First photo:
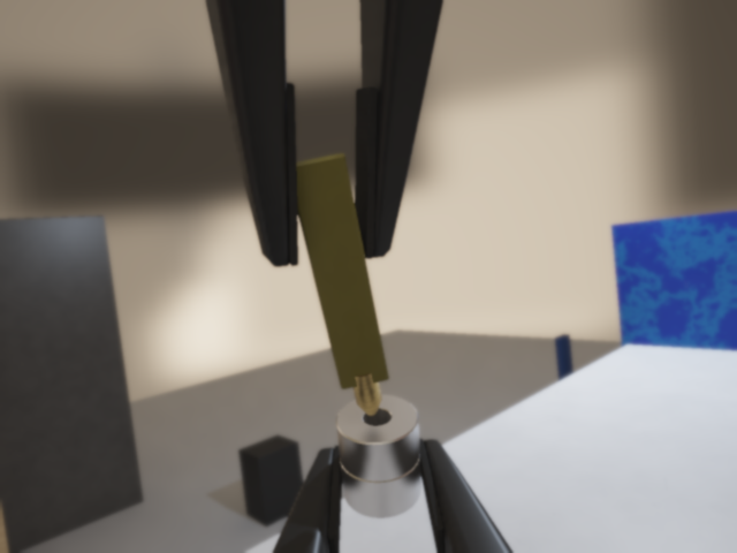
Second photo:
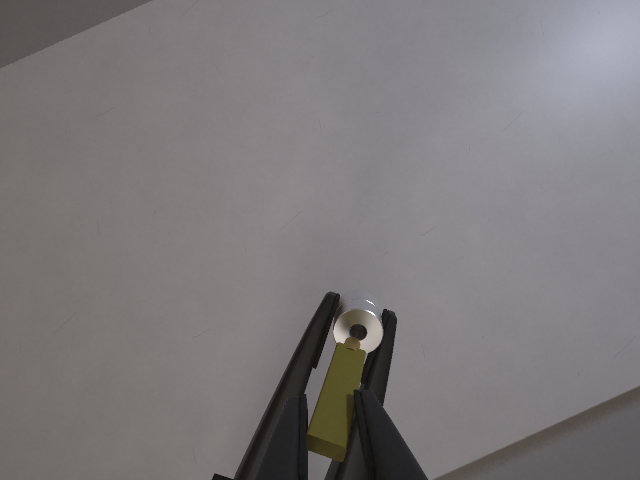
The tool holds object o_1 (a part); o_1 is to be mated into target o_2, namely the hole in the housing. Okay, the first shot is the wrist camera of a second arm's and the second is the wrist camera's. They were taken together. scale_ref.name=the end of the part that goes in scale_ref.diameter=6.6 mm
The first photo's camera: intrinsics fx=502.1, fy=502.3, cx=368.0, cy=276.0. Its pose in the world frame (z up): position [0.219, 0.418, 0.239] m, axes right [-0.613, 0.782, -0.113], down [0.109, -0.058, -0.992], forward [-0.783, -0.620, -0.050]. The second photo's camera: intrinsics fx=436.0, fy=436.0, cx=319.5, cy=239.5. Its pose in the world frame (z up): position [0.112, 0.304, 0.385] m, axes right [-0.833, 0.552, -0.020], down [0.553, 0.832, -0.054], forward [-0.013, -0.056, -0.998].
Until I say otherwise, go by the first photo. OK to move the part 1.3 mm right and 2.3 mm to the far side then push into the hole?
No. Swing the part's rear end 7 degrees right and 4 degrees to the far side, pivoting on its leading end. Then make that move, and slide it straight in.
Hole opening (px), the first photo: (377, 416)
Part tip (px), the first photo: (371, 411)
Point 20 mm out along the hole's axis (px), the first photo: (372, 349)
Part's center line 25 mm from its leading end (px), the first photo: (353, 328)
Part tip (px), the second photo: (353, 339)
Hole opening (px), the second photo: (358, 332)
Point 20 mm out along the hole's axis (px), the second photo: (358, 355)
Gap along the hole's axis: 3.2 mm
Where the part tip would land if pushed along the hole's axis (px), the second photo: (353, 336)
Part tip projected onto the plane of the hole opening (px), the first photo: (372, 422)
